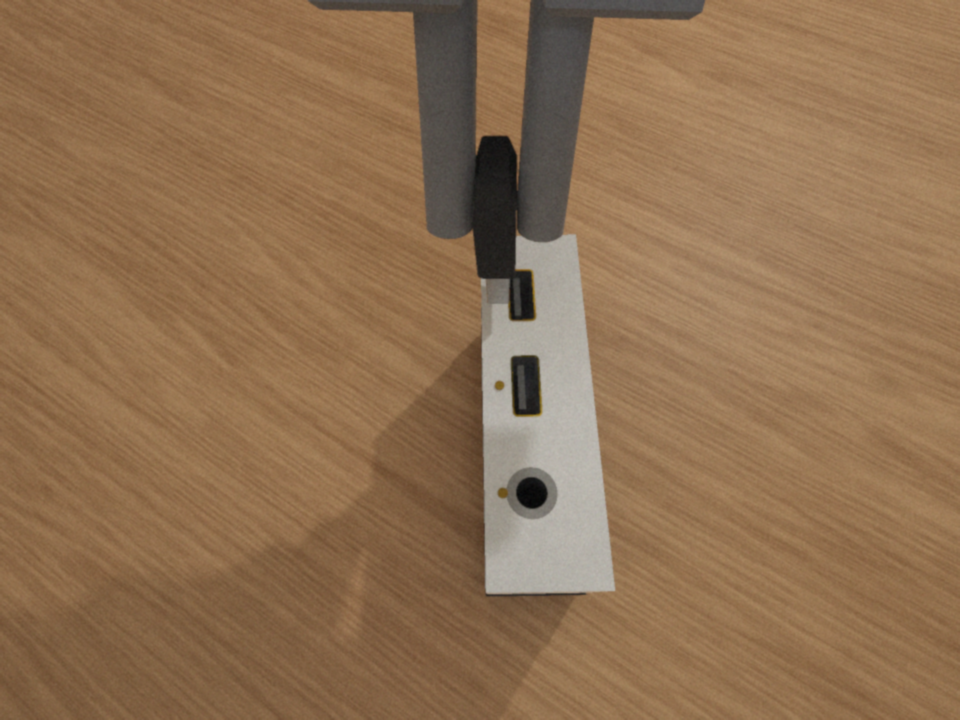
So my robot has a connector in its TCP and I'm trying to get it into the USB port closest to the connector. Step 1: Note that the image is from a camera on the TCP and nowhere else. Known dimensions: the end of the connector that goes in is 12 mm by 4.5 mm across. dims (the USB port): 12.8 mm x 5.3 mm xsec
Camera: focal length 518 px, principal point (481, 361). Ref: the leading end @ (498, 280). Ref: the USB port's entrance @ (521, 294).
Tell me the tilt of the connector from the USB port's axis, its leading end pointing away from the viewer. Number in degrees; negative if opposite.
0
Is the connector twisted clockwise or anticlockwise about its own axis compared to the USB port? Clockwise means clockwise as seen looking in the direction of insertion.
clockwise
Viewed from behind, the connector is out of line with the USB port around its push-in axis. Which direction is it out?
Clockwise
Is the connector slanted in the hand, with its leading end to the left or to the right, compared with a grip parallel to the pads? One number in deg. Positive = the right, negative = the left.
+3
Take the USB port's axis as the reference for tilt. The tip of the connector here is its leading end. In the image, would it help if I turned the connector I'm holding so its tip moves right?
No
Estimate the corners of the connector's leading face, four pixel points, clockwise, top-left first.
(489, 257), (509, 257), (508, 304), (487, 304)
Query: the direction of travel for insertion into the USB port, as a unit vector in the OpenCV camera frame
[0.02, 0.42, 0.91]
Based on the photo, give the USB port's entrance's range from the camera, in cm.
11.6 cm
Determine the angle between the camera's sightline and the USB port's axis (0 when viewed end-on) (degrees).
32 degrees
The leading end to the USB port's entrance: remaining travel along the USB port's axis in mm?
5.2 mm
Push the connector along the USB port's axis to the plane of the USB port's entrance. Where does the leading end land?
(498, 293)
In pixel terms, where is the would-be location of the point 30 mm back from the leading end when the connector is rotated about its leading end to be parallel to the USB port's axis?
(500, 175)
